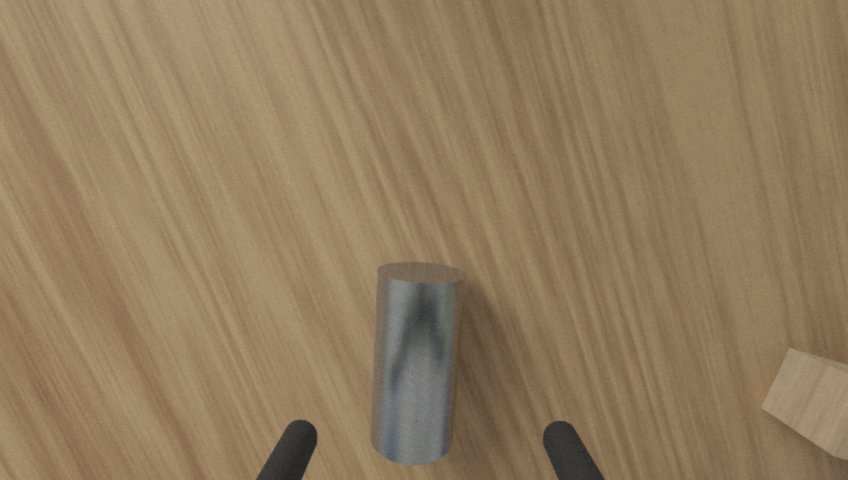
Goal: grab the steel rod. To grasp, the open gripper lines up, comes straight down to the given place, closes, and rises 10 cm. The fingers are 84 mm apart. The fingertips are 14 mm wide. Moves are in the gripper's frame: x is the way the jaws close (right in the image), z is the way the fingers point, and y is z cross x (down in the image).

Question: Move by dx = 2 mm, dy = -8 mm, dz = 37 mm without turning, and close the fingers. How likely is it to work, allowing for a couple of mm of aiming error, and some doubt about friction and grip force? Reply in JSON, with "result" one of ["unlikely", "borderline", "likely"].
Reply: {"result": "likely"}

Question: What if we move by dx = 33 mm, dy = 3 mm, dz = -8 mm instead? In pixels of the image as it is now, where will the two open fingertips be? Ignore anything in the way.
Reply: (403, 459) and (641, 460)

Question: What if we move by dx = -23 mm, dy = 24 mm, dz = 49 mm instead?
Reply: (303, 413) and (466, 414)

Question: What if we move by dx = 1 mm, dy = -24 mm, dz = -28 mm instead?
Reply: (288, 425) and (579, 427)

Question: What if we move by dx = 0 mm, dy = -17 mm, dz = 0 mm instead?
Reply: (315, 394) and (544, 395)
